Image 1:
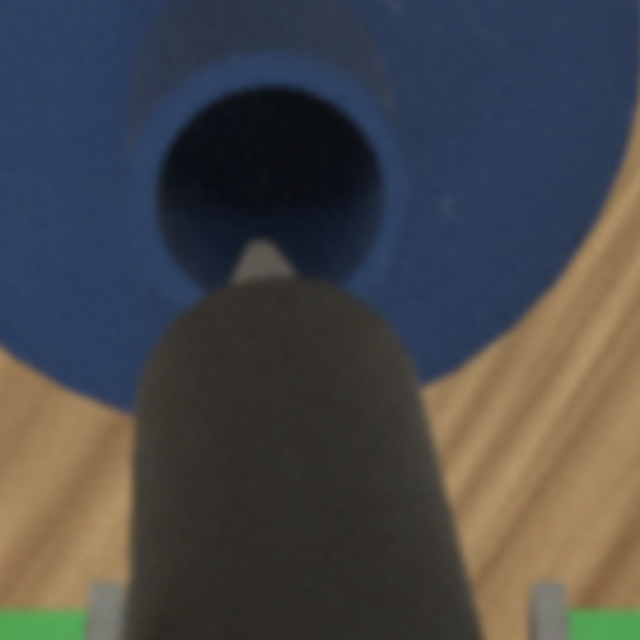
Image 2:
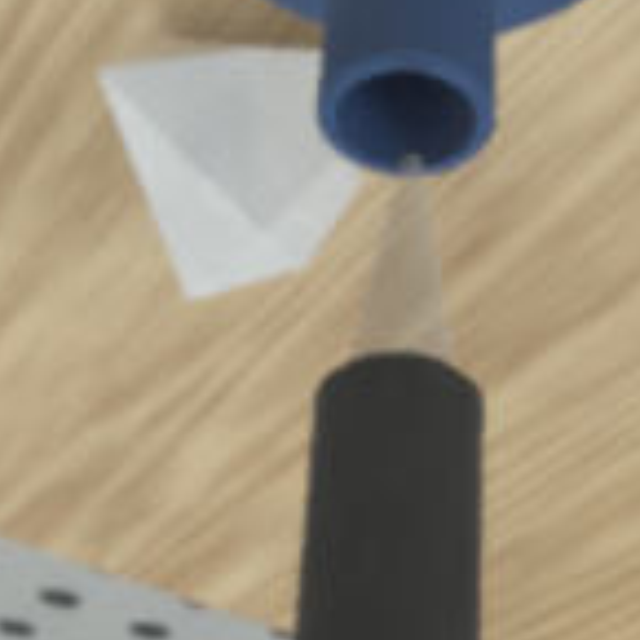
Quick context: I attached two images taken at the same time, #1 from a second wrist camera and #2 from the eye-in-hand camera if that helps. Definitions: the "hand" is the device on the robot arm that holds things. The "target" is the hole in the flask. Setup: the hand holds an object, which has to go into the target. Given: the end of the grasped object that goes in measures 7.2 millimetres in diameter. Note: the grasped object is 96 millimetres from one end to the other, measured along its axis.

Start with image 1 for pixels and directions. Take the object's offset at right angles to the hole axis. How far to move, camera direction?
1 mm toward the camera.
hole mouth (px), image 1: [270, 198]
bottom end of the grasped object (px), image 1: [261, 258]
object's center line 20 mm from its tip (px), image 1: [278, 418]
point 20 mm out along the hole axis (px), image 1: [288, 341]
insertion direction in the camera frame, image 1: [-0.05, -0.11, 0.99]
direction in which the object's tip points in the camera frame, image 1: [-0.05, -0.11, 0.99]
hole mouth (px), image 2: [405, 121]
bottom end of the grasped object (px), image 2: [411, 161]
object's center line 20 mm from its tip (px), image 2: [399, 403]
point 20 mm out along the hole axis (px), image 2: [393, 349]
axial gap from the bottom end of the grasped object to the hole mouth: 5 mm
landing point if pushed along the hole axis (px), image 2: [414, 109]
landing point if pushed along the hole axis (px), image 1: [257, 226]
